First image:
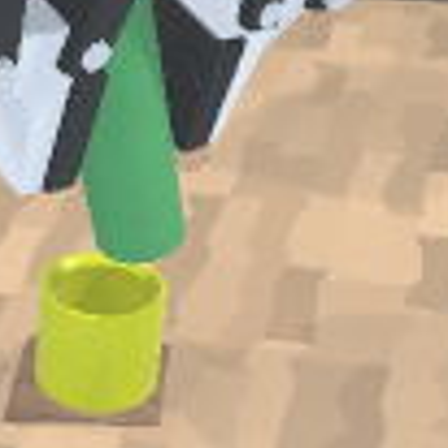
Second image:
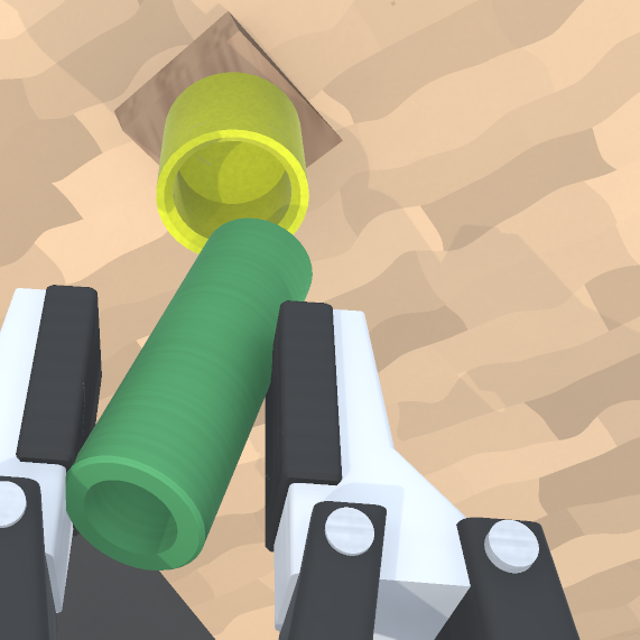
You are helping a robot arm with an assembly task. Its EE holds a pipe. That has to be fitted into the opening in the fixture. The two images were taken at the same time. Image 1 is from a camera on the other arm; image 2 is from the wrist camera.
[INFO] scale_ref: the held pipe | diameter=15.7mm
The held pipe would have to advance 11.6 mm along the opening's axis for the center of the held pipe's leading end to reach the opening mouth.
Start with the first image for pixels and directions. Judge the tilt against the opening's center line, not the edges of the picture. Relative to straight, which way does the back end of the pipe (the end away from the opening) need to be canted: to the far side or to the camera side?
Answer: Far side

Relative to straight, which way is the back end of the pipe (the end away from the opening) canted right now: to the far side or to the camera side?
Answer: Camera side

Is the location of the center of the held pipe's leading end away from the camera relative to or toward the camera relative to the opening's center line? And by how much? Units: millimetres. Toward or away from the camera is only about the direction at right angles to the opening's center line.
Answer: toward, 0.6 mm

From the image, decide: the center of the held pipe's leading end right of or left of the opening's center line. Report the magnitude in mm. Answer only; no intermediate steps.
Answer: right, 5.6 mm

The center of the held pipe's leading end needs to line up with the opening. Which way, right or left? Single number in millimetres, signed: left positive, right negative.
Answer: +5.6

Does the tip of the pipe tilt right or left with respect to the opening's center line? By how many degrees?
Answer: right, 12°

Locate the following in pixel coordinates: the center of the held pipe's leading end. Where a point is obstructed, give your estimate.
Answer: (140, 232)

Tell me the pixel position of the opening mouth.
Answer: (103, 284)

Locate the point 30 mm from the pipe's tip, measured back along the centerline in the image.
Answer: (113, 89)

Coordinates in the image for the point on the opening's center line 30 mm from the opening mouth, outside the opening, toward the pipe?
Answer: (115, 131)

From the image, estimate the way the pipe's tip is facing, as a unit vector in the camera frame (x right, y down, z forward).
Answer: [0.13, 0.67, 0.73]

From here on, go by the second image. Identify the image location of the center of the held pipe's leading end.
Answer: (257, 266)

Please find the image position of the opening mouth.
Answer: (231, 198)

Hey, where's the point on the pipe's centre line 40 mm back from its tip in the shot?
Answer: (157, 463)

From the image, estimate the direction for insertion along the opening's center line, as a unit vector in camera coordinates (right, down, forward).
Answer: [0.07, -0.54, 0.84]

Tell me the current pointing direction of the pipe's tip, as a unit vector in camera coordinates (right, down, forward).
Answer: [0.36, -0.50, 0.79]

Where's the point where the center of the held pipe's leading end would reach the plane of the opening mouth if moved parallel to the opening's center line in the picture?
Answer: (255, 223)

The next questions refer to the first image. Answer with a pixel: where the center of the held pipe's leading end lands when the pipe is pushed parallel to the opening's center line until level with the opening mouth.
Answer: (134, 288)
